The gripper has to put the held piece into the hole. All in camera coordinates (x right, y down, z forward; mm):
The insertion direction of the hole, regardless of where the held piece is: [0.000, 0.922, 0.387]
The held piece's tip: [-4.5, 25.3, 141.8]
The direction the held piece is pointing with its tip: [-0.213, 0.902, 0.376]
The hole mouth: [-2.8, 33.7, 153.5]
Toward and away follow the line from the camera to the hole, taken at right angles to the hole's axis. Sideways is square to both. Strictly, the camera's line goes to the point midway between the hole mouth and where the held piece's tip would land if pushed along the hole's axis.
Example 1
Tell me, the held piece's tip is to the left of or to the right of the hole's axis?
Left
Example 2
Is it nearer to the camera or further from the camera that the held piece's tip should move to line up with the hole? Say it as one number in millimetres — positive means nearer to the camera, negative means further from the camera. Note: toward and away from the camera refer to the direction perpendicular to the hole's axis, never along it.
-7.4
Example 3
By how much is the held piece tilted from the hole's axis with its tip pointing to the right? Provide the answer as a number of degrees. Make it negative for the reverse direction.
-12
